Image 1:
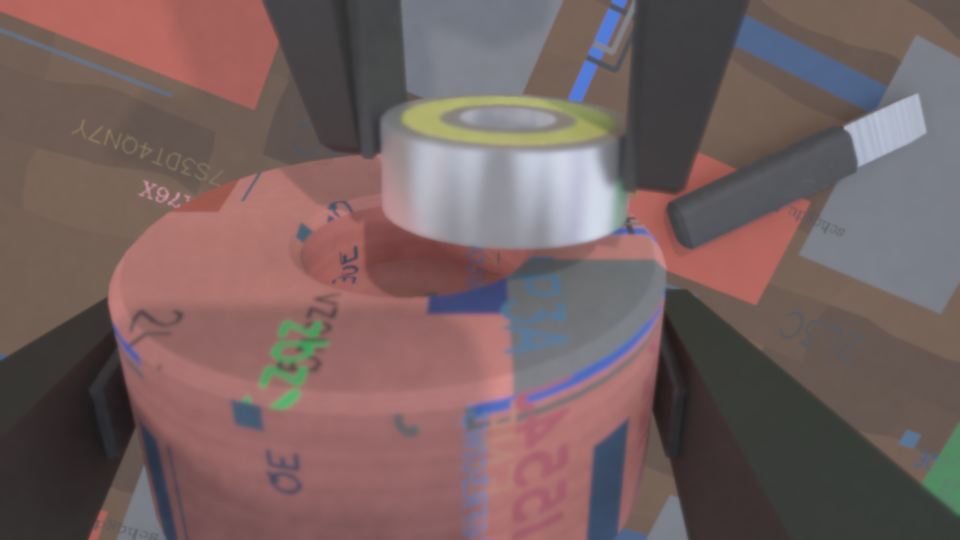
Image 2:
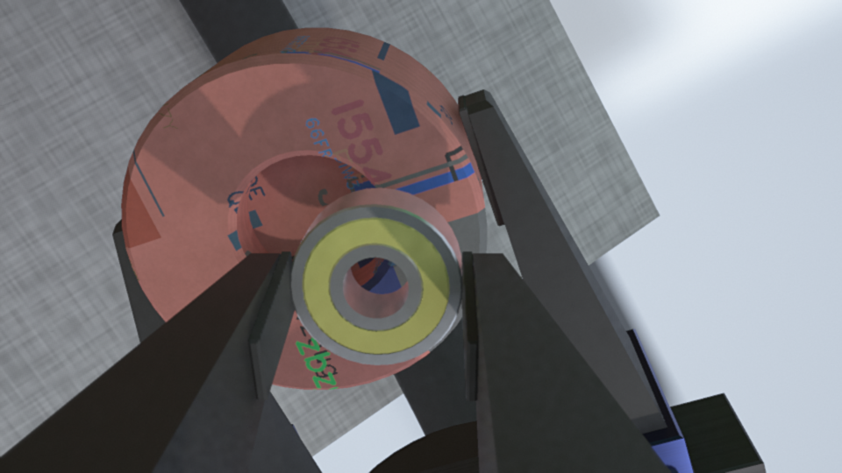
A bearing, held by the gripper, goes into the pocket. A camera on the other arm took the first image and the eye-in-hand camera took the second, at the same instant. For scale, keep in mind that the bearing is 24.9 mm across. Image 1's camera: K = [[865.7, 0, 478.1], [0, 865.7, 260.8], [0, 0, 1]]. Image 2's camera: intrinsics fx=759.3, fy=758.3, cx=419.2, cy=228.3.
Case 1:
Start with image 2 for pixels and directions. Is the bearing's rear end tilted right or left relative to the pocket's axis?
Left
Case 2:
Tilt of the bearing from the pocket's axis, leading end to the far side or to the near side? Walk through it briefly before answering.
If it were straight, the bearing would be seen about 26° from end-on
It's seen about 21° from end-on
Its rear end leans 26 - 21 = 5° to the near side, so its leading end points to the far side
Answer: Far side
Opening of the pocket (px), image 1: [413, 237]
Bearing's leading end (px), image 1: [504, 205]
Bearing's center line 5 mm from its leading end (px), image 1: [506, 157]
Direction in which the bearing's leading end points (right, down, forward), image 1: [-0.02, 0.93, 0.37]
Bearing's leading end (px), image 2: [381, 265]
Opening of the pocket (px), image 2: [312, 232]
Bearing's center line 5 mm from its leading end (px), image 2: [378, 277]
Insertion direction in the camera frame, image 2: [0.03, -0.39, 0.92]
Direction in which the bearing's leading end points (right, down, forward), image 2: [0.04, -0.31, 0.95]
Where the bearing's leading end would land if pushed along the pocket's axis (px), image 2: [384, 247]
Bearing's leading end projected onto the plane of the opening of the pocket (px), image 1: [503, 263]
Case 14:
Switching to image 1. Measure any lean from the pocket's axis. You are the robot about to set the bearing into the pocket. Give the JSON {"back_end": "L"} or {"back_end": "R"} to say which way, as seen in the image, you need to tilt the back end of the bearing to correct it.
{"back_end": "L"}
